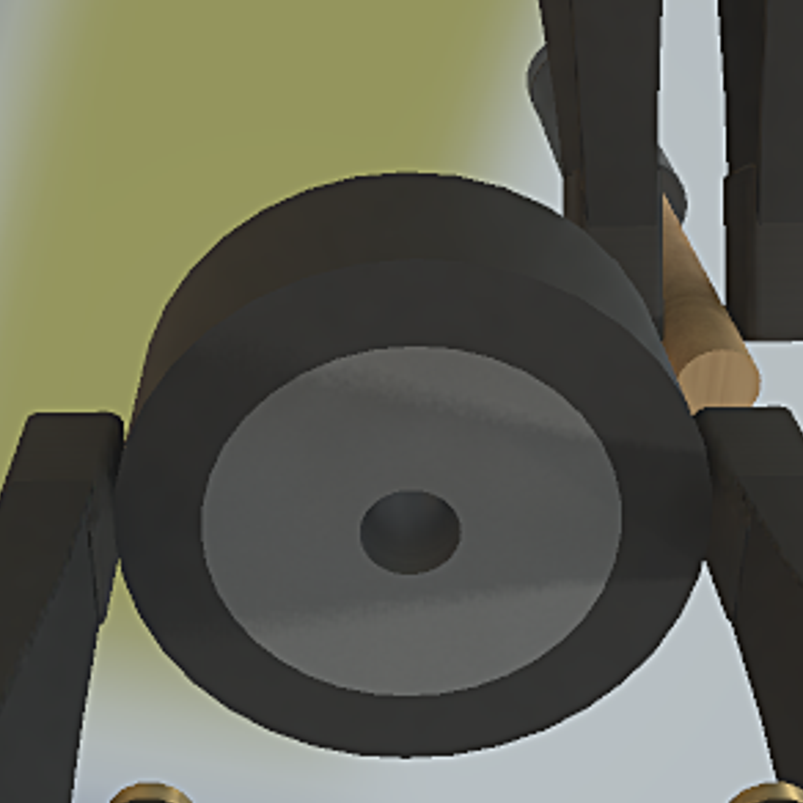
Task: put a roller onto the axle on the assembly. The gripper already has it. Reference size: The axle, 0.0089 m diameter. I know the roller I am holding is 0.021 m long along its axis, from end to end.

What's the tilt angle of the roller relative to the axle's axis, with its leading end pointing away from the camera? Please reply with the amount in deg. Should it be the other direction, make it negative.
0
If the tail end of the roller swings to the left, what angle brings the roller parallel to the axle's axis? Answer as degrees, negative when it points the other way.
0
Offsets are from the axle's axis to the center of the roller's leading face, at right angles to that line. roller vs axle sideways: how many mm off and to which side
31.8 mm, left
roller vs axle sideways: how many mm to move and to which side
31.8 mm, right
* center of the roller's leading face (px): (400, 417)
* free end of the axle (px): (717, 387)
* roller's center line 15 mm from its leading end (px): (407, 497)
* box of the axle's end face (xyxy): [674, 350, 761, 424]
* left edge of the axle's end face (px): (675, 399)
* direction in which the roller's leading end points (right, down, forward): [0.03, -0.49, 0.87]
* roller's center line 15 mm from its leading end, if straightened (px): (407, 497)
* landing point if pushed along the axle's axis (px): (398, 392)
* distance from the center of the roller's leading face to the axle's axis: 3.32 cm
